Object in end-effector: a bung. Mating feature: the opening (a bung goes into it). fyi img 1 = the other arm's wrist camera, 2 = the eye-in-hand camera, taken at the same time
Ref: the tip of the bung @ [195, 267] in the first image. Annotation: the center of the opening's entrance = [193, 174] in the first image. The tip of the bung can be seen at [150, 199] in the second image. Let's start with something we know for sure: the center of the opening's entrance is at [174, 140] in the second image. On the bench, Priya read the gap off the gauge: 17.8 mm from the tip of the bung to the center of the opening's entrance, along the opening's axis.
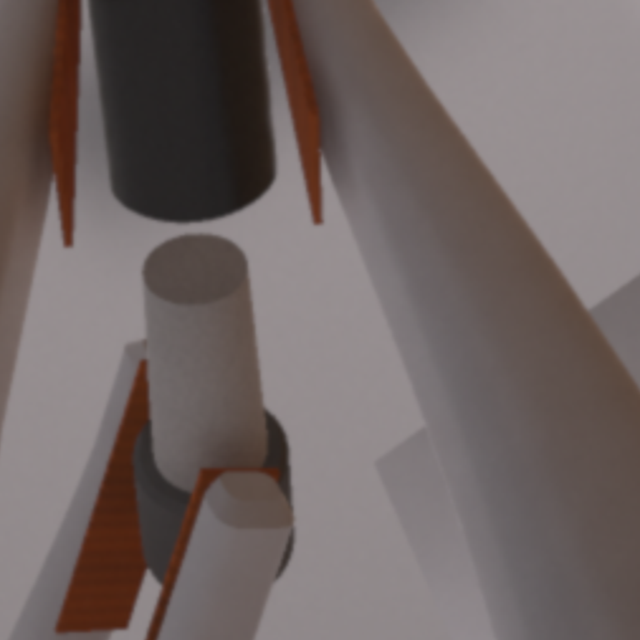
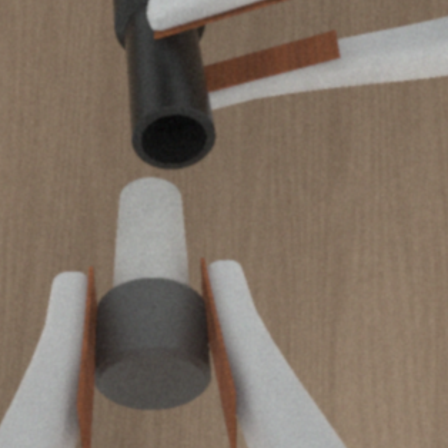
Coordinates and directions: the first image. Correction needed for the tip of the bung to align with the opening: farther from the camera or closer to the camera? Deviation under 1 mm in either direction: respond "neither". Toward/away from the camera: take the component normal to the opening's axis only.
closer

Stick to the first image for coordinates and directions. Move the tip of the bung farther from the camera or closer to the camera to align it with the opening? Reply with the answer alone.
closer

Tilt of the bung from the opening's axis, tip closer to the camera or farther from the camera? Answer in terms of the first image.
closer

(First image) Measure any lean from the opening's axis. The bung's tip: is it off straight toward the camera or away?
Toward, by 3°.

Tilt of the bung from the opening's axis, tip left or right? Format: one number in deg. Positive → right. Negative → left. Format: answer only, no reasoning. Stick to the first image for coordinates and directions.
1

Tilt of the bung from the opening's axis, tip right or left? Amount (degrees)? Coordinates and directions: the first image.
right, 1°

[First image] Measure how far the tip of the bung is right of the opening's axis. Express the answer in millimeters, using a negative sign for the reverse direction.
-1

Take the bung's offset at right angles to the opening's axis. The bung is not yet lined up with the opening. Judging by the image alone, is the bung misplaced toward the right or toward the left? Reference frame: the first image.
Toward the left
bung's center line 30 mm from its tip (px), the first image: [210, 452]
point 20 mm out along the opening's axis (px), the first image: [208, 316]
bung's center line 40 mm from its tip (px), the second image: [152, 357]
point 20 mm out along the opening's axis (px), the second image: [181, 201]
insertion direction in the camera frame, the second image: [-0.08, -0.73, 0.68]
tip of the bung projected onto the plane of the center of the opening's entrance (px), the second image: [146, 145]
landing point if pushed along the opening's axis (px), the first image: [181, 145]
